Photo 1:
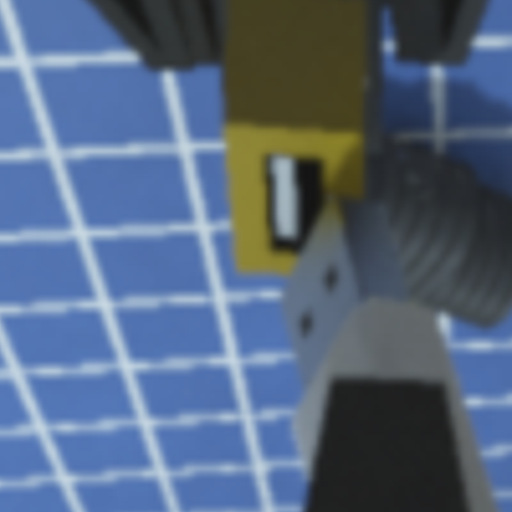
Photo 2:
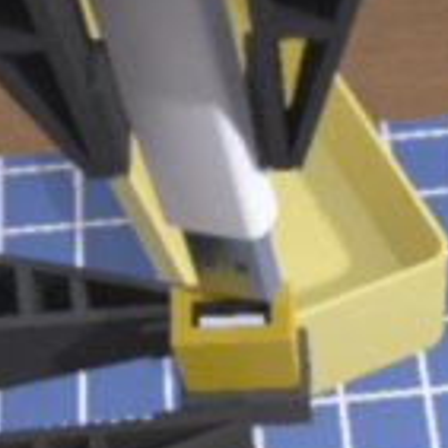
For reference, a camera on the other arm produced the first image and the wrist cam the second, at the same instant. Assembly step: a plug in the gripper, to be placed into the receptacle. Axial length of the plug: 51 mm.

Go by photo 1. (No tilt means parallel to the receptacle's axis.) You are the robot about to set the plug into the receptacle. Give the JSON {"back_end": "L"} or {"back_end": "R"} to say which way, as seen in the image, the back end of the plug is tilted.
{"back_end": "R"}
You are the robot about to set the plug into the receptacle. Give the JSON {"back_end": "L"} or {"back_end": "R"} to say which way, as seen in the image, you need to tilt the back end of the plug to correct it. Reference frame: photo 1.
{"back_end": "L"}
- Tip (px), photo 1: [329, 250]
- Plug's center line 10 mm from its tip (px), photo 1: [356, 348]
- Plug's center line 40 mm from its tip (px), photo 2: [161, 17]
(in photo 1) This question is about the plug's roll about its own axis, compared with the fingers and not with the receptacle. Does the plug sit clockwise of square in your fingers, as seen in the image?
Yes
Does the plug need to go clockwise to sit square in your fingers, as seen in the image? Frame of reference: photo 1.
No
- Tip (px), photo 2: [240, 286]
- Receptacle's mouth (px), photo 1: [296, 207]
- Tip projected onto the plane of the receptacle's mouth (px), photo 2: [243, 297]
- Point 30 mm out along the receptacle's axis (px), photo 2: [197, 168]
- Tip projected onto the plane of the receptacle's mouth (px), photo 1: [329, 224]
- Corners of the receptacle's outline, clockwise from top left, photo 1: [263, 153], [325, 157], [326, 256], [269, 253]
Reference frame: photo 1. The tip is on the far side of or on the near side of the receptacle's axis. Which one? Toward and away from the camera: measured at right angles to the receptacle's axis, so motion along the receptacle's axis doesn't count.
Far side
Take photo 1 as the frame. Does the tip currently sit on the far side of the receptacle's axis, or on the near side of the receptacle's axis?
Far side
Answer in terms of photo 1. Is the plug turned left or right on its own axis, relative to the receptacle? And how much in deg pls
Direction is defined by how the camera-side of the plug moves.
Right, 23 deg
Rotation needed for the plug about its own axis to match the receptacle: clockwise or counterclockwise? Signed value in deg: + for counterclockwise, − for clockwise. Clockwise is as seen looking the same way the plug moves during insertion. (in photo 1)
23
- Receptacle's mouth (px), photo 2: [231, 312]
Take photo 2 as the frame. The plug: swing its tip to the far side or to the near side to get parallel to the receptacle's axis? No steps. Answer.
Far side
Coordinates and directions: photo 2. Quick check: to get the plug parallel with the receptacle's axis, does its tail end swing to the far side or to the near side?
Near side
